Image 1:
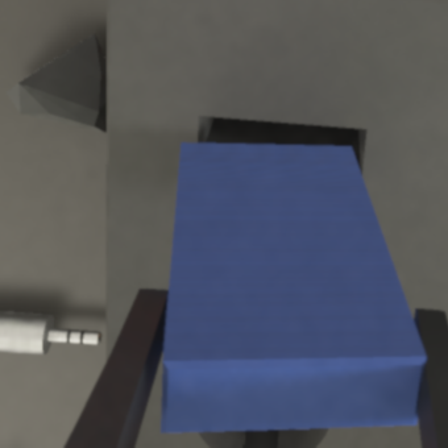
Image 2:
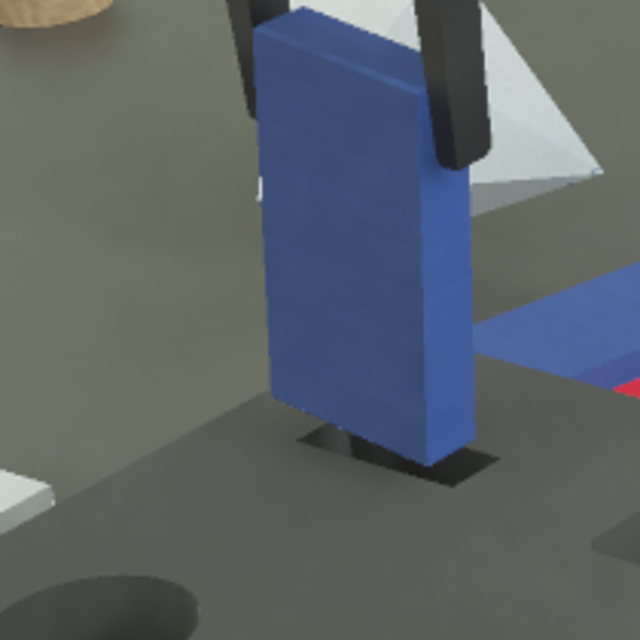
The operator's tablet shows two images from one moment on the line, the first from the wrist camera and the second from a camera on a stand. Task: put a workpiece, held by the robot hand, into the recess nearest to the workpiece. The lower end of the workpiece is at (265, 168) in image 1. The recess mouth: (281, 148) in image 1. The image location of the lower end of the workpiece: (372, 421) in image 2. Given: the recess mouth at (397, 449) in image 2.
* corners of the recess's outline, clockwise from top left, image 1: (198, 115), (367, 129), (361, 180), (196, 167)
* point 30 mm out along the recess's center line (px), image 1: (269, 226)
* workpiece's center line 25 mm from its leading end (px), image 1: (274, 236)
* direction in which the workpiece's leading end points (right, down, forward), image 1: [-0.14, -0.32, 0.94]
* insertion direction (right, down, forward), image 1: [-0.01, -0.32, 0.95]
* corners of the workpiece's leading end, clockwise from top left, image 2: (277, 399), (319, 377), (468, 443), (427, 467)
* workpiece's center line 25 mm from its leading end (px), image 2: (367, 276)
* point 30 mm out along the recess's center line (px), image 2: (371, 270)
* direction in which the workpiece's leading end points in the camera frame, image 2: [-0.07, 0.85, 0.52]
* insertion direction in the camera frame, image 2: [0.05, 0.89, 0.46]
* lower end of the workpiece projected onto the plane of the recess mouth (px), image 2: (377, 451)
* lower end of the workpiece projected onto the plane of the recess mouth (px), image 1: (267, 156)
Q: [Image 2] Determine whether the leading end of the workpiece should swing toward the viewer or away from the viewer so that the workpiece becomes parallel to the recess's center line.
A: toward
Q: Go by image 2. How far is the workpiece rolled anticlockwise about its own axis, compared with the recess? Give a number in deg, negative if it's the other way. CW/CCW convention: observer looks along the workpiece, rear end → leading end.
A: 0
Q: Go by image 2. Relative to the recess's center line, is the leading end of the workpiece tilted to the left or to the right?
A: left
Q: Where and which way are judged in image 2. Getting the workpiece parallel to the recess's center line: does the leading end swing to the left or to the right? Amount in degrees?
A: right, 6 deg
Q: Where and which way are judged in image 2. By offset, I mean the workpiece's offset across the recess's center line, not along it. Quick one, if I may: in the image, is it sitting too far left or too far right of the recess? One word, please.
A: left
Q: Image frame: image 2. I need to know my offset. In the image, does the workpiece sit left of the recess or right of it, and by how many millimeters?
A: Left of it, 3.1 mm
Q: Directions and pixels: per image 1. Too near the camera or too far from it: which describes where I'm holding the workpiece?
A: Too far from it.
